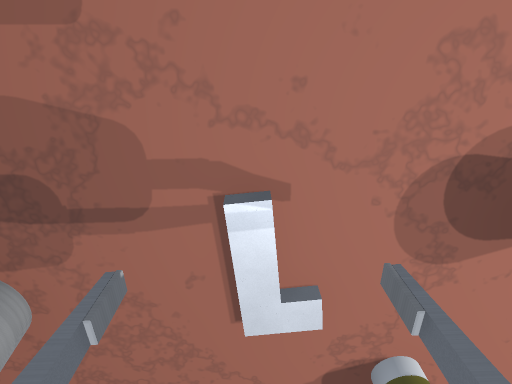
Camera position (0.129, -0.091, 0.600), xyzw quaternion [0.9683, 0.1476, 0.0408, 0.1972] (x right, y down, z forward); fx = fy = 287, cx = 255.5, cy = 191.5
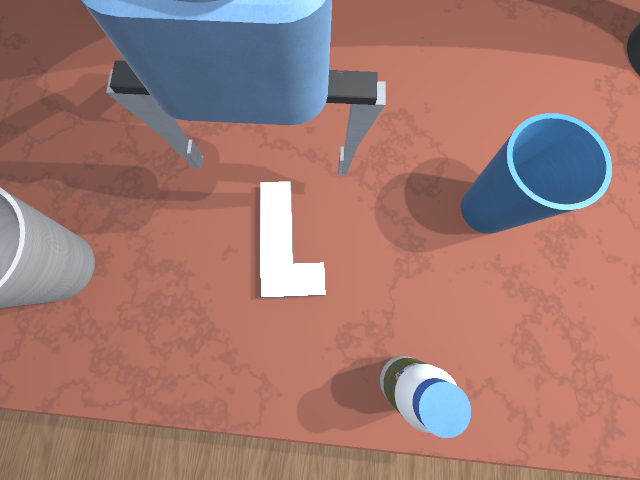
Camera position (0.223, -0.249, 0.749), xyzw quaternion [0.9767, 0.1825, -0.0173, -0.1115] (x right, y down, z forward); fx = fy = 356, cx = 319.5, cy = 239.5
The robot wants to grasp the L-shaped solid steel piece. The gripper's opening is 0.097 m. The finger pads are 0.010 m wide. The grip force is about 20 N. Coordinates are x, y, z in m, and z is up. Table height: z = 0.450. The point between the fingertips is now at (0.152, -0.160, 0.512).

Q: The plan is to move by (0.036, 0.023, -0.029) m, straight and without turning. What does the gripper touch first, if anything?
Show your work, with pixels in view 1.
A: Path of the gripper's tip: (254, 276) to (343, 213)
Height above the table: 0.062 m to 0.033 m
Nothing is in the way.
Answer: Nothing
